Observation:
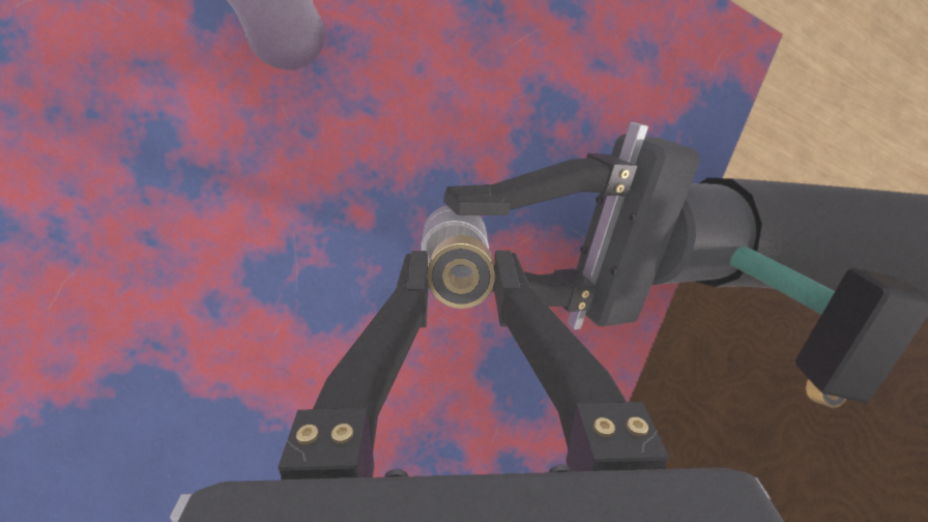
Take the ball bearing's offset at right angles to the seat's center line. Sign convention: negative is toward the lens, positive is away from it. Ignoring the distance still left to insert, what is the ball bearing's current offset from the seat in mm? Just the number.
-3.0
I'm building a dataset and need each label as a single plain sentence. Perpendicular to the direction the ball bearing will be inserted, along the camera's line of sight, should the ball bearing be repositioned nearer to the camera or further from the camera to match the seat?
It should be repositioned further from the camera.
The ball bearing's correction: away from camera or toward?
Away from the camera.
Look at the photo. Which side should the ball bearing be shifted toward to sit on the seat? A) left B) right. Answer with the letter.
A
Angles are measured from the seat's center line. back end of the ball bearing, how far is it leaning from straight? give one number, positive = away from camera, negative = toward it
-9°
